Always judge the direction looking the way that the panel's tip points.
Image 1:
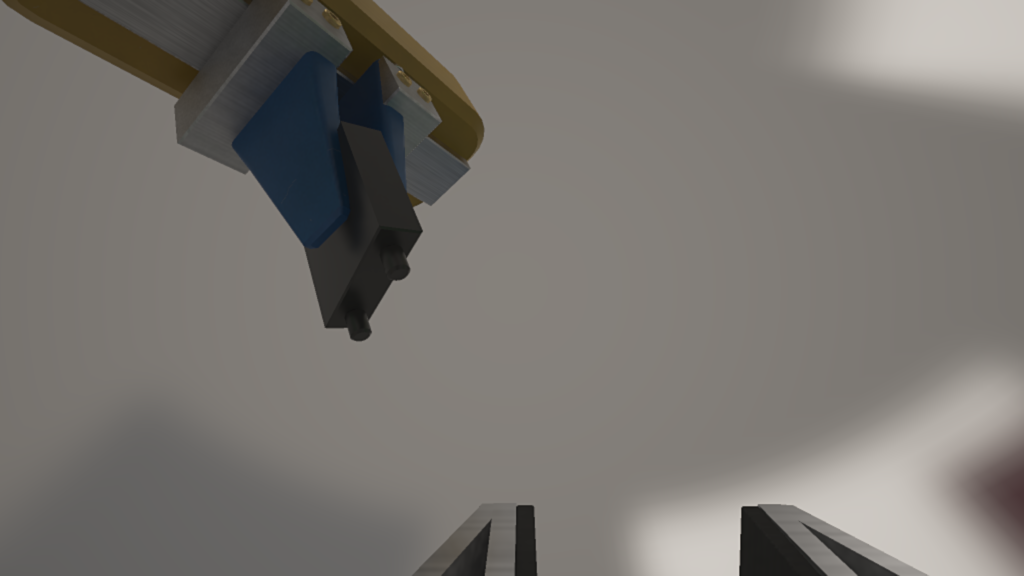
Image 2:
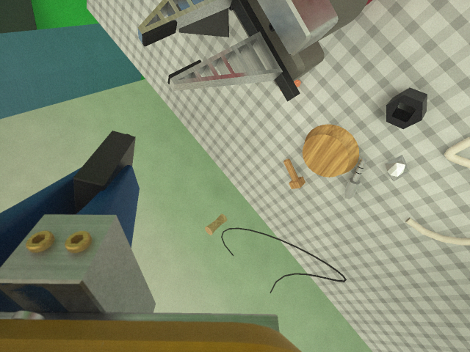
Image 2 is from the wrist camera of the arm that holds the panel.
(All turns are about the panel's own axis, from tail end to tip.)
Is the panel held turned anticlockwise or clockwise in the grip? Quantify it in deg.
19° clockwise
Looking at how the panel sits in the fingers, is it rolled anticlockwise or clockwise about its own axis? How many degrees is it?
19° clockwise
